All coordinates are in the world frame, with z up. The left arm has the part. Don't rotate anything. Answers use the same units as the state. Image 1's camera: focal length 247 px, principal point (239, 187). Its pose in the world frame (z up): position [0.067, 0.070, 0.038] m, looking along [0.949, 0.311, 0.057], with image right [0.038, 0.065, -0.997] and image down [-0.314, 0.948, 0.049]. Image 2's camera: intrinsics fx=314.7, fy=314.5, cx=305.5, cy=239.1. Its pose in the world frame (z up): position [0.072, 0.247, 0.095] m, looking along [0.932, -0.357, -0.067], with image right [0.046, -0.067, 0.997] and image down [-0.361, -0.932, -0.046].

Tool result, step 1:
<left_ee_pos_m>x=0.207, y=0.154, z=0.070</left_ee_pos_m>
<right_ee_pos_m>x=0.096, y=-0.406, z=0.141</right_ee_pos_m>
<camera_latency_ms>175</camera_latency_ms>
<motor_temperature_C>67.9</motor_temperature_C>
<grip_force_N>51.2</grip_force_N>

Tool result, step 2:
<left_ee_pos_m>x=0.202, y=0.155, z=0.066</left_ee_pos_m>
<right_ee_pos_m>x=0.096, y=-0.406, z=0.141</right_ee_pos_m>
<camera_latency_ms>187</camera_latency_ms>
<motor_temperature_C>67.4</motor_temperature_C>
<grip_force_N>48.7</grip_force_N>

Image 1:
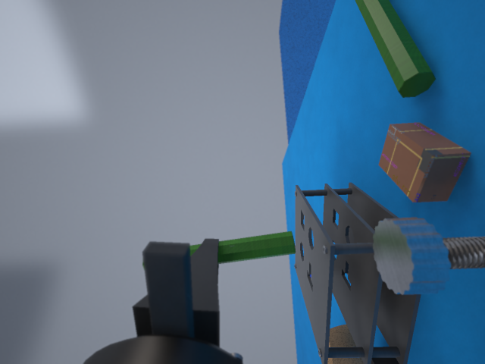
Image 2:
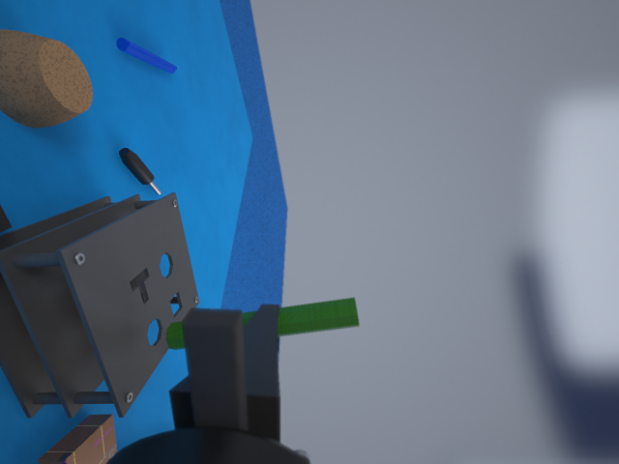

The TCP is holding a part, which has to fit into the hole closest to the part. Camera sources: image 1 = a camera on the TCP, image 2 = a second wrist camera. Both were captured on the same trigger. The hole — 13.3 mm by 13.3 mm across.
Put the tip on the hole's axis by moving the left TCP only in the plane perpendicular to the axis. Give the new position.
x=0.206, y=0.155, z=0.066
